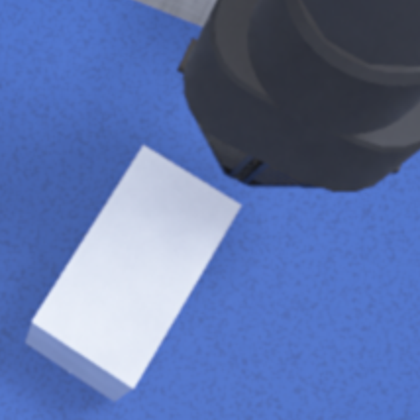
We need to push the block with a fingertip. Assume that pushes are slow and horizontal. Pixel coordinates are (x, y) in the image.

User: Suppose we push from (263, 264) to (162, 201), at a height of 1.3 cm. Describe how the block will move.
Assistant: It slides, and turns counterclockwise by about 50° (seen from above).
